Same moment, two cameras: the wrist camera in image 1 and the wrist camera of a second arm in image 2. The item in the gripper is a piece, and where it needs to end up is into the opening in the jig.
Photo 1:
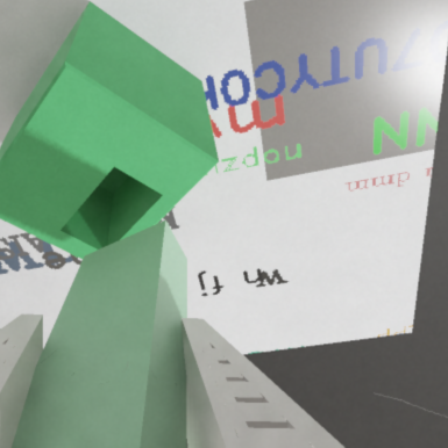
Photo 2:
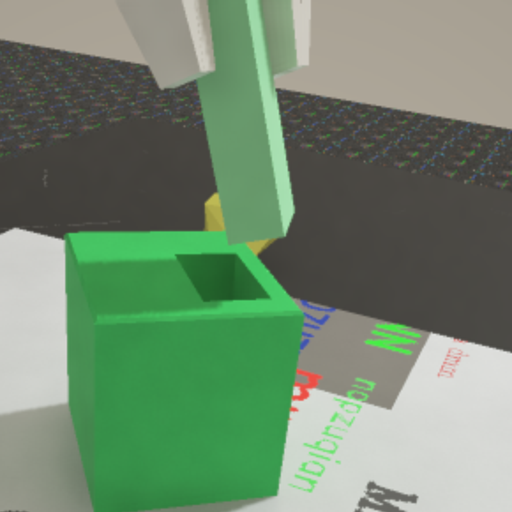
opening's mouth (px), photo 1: [110, 213]
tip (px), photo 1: [135, 257]
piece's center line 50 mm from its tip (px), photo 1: [102, 405]
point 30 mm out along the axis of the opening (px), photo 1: [100, 297]
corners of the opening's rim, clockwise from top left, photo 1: [114, 166], [163, 195], [106, 254], [60, 230]
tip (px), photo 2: [262, 227]
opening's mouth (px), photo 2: [220, 275]
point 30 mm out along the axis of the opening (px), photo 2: [232, 147]
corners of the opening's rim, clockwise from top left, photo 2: [174, 254], [236, 253], [272, 299], [203, 301]
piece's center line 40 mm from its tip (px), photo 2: [230, 42]
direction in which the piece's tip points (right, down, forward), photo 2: [0.19, 0.89, 0.42]
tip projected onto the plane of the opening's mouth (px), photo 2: [257, 274]
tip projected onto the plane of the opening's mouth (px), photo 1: [136, 227]
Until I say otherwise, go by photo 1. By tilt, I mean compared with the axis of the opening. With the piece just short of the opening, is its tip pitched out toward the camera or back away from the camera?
Back away from the camera
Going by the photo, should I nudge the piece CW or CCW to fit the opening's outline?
Nudge it 25° CCW.
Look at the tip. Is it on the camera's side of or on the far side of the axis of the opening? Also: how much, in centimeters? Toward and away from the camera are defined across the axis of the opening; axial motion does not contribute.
far side, 0.5 cm
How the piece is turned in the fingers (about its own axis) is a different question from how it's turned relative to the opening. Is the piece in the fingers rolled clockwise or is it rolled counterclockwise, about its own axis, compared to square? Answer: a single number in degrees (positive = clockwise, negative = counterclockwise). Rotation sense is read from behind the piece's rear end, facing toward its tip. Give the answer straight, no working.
-31
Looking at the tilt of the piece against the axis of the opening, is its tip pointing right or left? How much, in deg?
right, 6 deg
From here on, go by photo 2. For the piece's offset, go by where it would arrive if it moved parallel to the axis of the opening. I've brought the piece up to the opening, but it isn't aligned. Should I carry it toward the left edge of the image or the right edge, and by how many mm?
The left edge, 9 mm
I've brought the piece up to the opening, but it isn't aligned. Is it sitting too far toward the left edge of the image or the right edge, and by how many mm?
The right edge, 9 mm
